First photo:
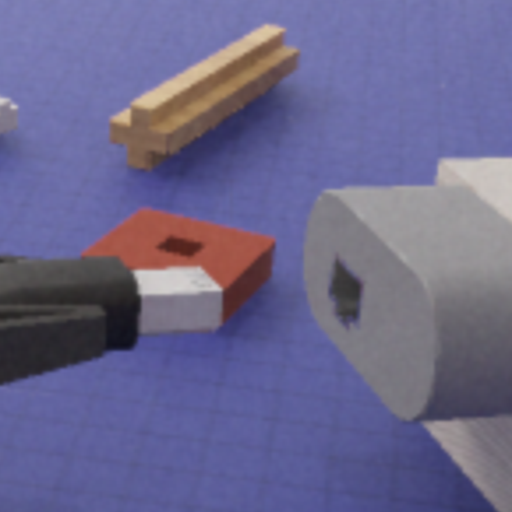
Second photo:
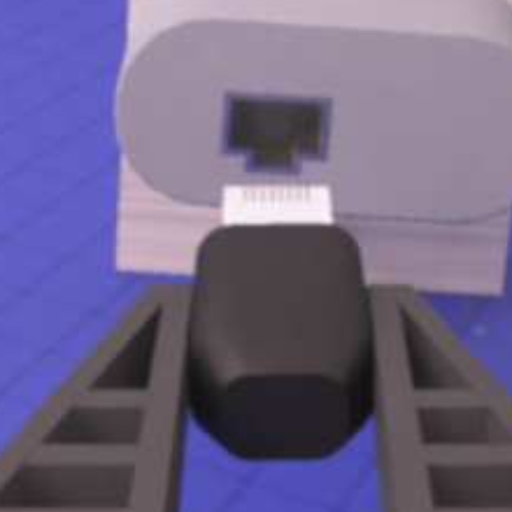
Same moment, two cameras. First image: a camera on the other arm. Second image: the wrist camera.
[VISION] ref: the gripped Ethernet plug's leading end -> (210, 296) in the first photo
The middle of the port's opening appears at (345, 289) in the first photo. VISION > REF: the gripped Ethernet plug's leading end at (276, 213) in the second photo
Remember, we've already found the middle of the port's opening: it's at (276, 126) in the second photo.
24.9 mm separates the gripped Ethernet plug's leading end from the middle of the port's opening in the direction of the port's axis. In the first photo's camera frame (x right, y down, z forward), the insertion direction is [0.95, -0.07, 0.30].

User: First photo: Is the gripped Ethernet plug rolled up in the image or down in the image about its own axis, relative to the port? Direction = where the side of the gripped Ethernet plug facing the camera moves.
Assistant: up
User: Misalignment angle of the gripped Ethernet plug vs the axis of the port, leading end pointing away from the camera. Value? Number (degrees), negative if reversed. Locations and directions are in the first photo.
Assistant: 1
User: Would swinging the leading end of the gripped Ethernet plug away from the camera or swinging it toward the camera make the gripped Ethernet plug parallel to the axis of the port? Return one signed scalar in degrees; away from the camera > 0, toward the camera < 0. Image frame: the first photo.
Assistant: -1
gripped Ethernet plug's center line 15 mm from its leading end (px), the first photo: (126, 302)
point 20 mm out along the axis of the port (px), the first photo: (238, 295)
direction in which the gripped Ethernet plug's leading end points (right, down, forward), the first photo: [0.95, -0.07, 0.31]
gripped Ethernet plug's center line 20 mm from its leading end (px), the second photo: (279, 302)
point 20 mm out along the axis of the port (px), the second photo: (275, 194)
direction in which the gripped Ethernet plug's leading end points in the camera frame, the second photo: [-0.02, -0.27, 0.96]
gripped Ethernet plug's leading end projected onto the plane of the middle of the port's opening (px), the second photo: (276, 126)
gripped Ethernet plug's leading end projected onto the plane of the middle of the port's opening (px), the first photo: (346, 289)
